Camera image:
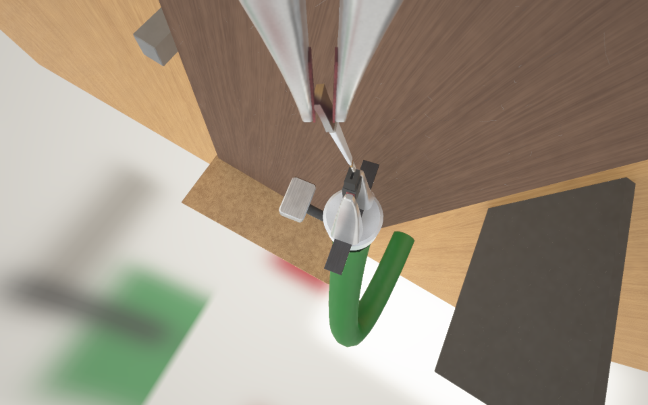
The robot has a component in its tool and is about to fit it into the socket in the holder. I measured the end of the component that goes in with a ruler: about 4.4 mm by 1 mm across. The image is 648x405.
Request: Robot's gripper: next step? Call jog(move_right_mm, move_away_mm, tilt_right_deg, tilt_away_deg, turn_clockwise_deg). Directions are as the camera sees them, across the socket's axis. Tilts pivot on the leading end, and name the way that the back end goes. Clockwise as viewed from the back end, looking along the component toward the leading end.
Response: jog(-1.8, 0.1, 14, -5, 11)

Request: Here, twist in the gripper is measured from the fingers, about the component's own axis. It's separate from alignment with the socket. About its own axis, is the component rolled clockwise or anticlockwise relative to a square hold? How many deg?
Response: Unclear from this view: somewhere between 42 deg clockwise and 2 deg clockwise. I'd look again from closer, or from another side.

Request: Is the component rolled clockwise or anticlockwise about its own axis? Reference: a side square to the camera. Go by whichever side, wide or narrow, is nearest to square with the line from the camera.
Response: clockwise

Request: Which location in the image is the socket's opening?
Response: (352, 175)

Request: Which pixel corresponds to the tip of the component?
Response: (354, 170)

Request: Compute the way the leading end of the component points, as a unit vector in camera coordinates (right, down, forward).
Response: [0.31, 0.34, 0.89]

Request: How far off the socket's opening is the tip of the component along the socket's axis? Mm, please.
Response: 10.8 mm

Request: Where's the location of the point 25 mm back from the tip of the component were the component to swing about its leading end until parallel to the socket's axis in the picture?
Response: (355, 152)

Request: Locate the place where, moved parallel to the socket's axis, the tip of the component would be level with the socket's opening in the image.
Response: (354, 176)
